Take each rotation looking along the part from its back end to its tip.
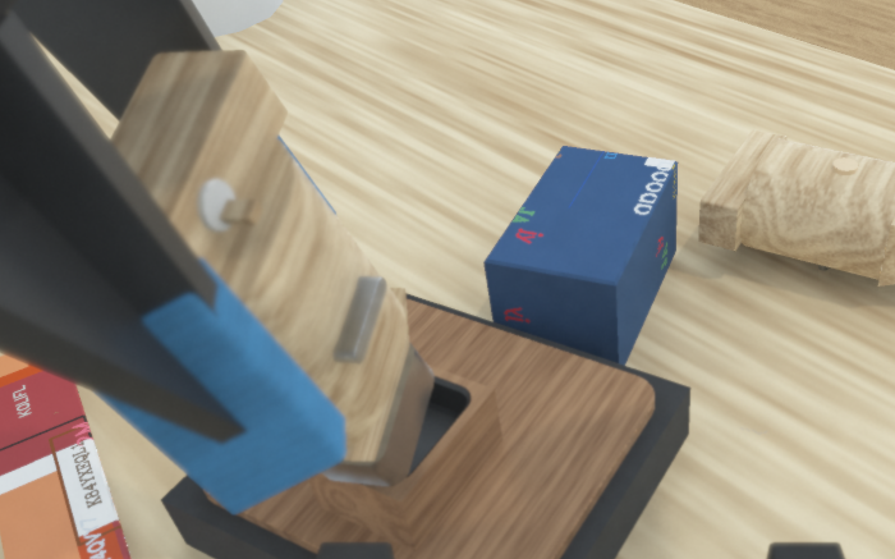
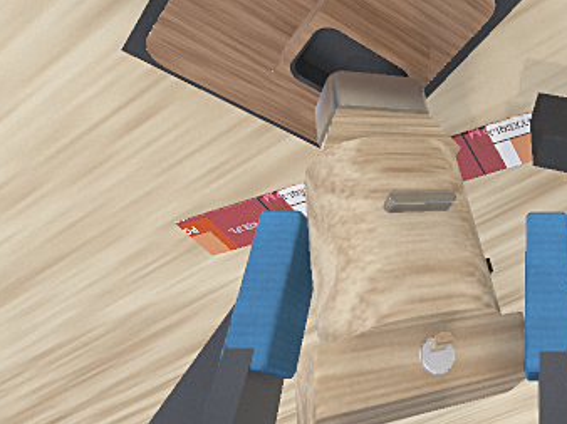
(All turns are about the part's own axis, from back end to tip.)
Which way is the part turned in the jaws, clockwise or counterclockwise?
clockwise

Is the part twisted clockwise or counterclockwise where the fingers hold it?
clockwise
